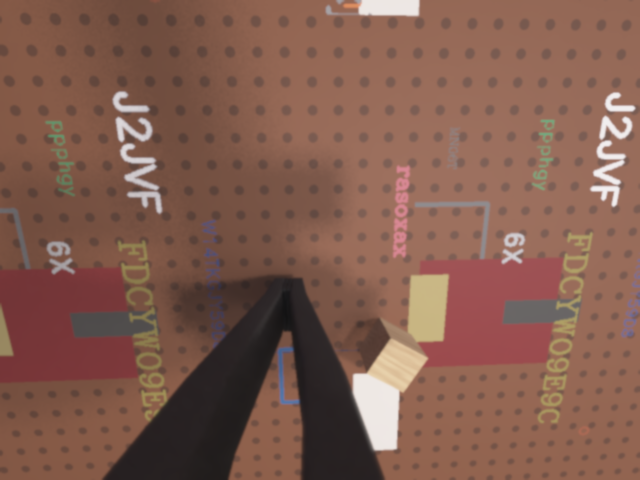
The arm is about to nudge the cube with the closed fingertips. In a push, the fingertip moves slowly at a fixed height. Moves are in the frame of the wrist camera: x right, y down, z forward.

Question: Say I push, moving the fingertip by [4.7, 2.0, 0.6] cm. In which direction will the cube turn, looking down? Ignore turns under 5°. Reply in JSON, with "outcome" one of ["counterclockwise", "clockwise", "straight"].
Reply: {"outcome": "clockwise"}
